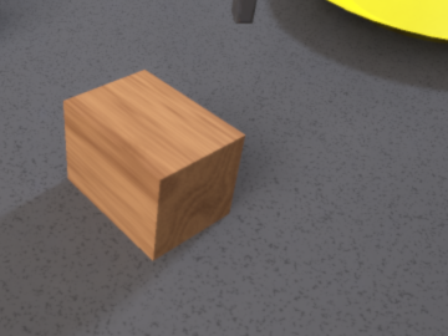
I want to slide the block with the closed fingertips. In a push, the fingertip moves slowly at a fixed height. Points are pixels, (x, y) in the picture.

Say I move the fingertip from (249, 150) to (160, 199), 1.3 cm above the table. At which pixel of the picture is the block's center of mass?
(148, 158)

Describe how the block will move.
It slides, and turns clockwise by about 45° (seen from above).
